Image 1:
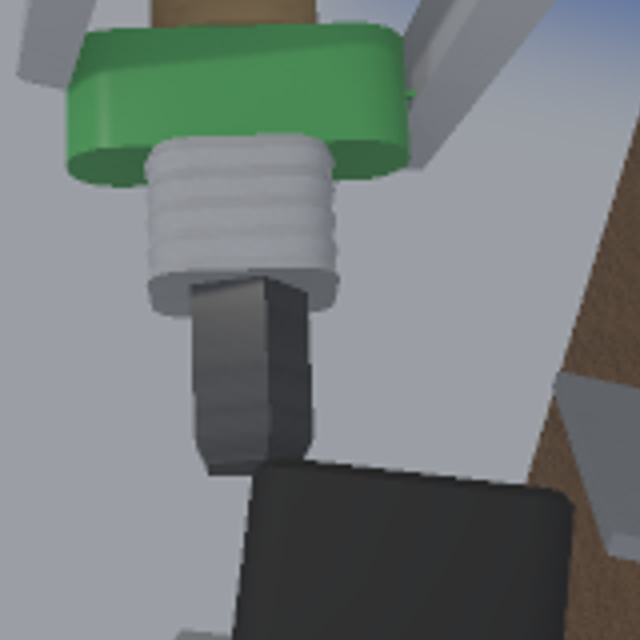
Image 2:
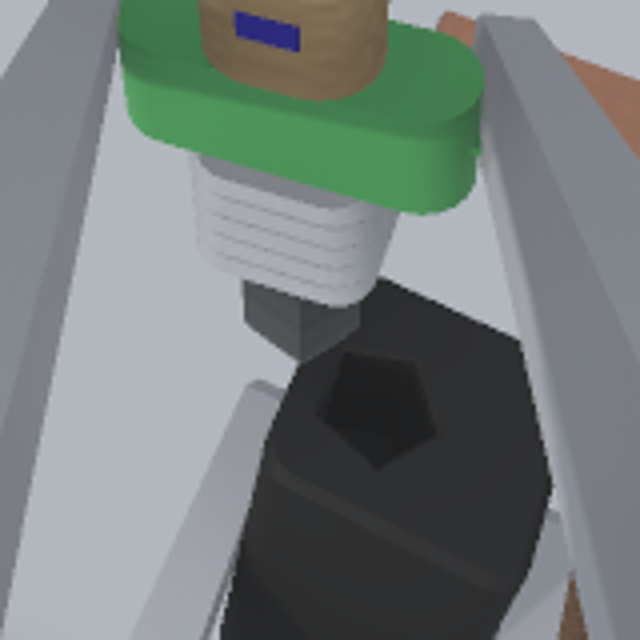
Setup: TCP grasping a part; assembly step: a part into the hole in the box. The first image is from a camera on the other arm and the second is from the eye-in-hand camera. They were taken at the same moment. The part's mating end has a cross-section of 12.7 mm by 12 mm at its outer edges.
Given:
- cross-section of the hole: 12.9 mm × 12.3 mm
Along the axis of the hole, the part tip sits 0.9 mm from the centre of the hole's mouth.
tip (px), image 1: [249, 468]
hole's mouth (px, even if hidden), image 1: [357, 484]
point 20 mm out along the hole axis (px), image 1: [379, 288]
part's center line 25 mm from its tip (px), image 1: [241, 232]
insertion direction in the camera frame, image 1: [-0.12, 0.97, -0.20]
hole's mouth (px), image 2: [379, 402]
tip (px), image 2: [302, 322]
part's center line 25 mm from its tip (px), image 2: [297, 180]
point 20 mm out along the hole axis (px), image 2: [410, 308]
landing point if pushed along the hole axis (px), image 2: [301, 326]
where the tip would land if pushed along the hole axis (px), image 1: [248, 477]
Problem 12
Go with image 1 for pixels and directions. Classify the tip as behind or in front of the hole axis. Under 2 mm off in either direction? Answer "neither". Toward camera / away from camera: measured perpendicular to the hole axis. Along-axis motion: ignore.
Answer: behind
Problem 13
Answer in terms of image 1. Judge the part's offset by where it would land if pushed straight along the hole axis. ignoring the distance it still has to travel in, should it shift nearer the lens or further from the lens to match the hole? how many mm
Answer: nearer the lens, 5 mm
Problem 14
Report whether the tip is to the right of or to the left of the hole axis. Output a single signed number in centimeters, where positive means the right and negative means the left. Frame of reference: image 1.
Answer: -1.1
